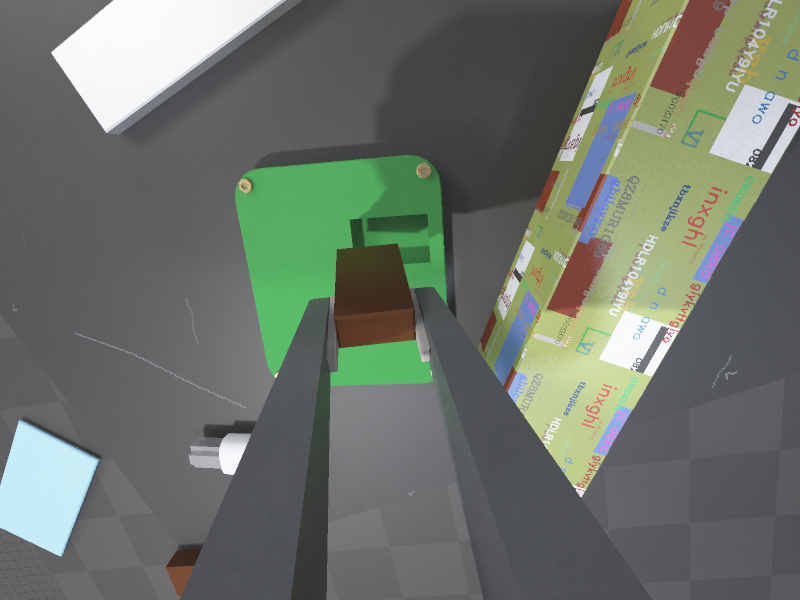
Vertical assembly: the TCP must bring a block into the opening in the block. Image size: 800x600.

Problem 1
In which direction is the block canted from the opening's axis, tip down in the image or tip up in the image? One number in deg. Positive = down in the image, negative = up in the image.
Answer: -13.2

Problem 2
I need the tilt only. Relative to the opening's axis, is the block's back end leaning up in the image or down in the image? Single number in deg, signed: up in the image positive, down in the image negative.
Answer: -13.2

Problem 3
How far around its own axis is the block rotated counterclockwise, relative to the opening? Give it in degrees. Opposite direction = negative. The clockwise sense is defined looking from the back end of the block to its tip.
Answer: -1.4

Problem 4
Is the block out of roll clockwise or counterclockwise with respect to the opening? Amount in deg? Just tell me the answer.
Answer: clockwise, 1.4°

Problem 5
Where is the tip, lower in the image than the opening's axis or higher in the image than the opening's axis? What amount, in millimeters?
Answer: lower, 3.9 mm

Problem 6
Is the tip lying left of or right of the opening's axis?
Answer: left

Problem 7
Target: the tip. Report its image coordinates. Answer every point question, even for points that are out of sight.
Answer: (368, 258)

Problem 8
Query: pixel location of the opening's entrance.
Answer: (390, 241)

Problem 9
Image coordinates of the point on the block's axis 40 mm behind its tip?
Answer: (375, 326)

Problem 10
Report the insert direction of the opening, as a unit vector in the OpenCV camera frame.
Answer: [0.09, -0.31, 0.95]

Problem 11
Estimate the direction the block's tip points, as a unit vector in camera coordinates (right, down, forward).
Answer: [-0.11, -0.52, 0.85]

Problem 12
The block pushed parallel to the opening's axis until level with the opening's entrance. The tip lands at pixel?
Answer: (374, 251)

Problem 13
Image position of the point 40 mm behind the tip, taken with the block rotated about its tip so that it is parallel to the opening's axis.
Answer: (342, 294)
